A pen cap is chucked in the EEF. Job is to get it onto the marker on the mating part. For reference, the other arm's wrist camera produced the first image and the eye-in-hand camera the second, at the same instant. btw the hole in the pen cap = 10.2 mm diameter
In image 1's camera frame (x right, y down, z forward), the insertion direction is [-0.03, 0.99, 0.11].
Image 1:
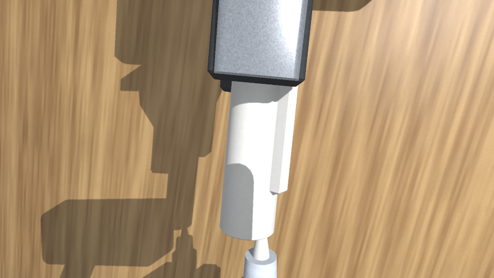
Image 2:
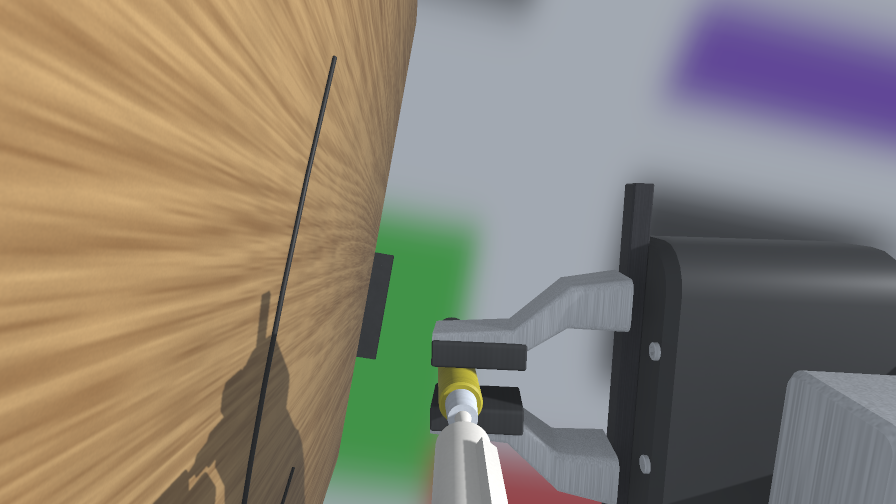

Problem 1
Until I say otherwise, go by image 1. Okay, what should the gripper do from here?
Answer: Tilt the pen cap's tail end 3 degrees to the left and 2 degrees toward the viewer, pivoting on its leading end. Move the pen cap 3.9 mm to the right. Then push it straight on.
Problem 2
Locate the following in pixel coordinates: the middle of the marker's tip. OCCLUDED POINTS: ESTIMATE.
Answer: [261, 234]
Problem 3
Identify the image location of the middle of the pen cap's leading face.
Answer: [246, 227]
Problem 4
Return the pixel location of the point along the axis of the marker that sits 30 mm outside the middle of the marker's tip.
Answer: [266, 117]
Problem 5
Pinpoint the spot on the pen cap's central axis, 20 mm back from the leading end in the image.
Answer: [253, 151]
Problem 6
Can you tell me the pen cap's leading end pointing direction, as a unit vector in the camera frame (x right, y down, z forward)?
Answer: [-0.09, 0.99, 0.07]
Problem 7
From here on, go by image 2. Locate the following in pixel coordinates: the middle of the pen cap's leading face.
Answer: [463, 447]
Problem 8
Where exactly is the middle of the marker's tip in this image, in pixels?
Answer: [464, 429]
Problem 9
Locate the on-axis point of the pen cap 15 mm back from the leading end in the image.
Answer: [464, 481]
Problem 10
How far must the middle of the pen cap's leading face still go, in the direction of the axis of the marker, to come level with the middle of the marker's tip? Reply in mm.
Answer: 1.5 mm
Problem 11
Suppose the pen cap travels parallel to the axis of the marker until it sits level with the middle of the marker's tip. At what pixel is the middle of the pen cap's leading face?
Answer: [462, 444]
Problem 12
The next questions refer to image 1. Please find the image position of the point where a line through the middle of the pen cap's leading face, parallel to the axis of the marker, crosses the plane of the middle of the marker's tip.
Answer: [246, 233]
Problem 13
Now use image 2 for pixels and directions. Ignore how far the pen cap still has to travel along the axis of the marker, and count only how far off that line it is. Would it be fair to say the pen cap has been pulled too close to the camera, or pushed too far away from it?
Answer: pushed
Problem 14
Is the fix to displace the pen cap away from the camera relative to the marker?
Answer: No
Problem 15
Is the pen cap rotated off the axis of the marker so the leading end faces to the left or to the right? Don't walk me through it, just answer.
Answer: right
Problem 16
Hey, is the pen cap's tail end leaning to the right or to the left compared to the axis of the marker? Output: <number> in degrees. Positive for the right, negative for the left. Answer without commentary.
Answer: -2
